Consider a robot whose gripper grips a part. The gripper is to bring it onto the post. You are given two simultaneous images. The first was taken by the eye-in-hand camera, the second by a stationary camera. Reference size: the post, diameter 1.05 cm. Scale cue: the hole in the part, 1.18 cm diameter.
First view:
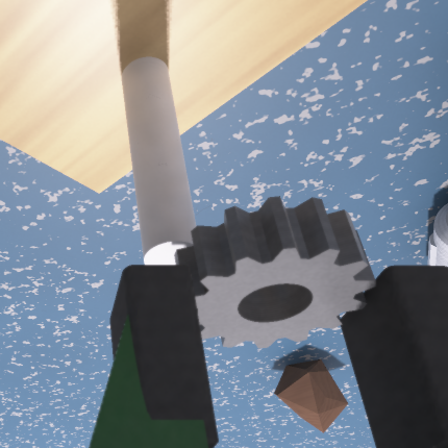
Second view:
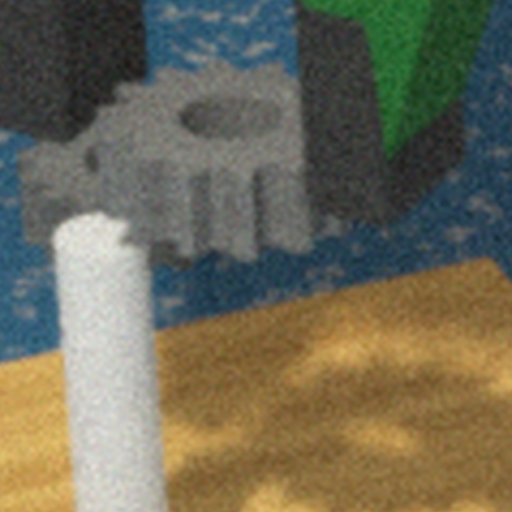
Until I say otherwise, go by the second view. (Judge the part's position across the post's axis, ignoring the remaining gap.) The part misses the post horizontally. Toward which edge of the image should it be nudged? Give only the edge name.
left

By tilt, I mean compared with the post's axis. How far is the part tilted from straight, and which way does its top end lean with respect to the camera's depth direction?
2.3 degrees, top end away from the camera

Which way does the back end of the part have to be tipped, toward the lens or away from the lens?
Toward the lens

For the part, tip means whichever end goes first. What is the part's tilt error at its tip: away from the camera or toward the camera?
The tip is off by 2.3° toward the camera.

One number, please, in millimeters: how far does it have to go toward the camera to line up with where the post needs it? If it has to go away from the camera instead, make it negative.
-1 mm
